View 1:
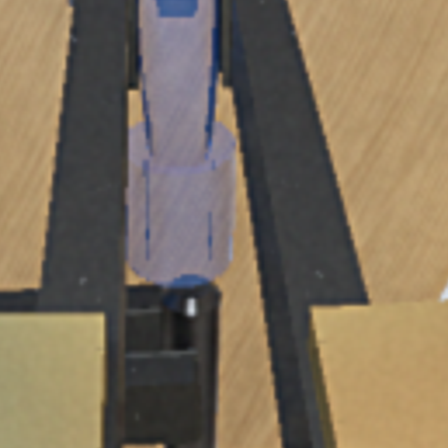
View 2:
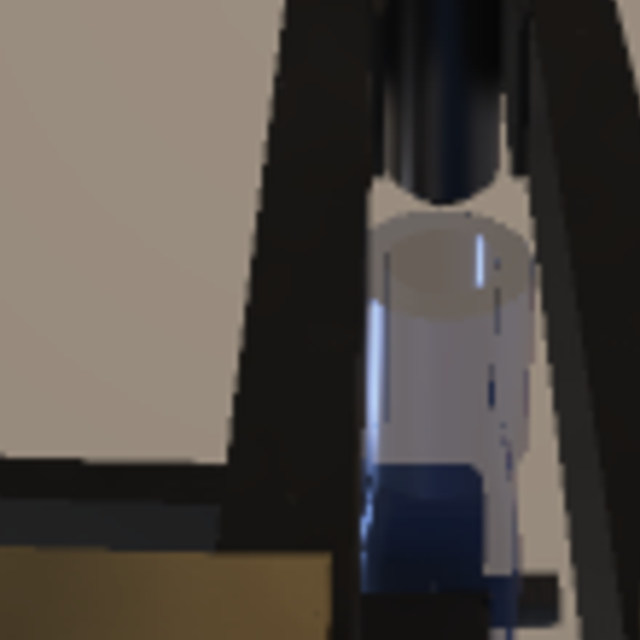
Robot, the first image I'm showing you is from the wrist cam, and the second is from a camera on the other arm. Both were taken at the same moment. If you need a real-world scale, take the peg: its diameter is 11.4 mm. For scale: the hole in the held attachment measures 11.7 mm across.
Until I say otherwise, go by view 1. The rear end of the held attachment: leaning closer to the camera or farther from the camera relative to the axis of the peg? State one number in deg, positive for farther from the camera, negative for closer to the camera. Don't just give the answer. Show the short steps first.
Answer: If it were straight, the held attachment would be seen about 51° from end-on
It's seen about 51° from end-on
Its rear end leans 51 - 51 = 0°
=> 0
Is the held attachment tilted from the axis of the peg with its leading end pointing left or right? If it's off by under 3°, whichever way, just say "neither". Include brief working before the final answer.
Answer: Leading end at [179, 254]
50 mm back along its center line: [177, 8]
If it were straight, that would be at [178, 8]
The difference has a component of 1.2 px left
At about 6.25 px/mm, that's 1.2 / 6.25 = 0.2 mm
Its rear end leans asin(0.2 / 50) = 0° that way
=> neither
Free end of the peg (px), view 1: [191, 286]
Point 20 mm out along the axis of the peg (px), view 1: [192, 200]
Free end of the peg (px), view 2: [443, 185]
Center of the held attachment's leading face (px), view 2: [442, 260]
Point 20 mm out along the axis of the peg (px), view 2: [440, 339]
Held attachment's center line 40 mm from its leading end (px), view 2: [436, 540]
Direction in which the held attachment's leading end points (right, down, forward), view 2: [0.00, -0.91, -0.42]
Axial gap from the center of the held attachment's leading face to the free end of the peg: 7.9 mm
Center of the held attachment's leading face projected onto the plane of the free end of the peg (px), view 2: [443, 197]
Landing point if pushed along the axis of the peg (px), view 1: [179, 286]
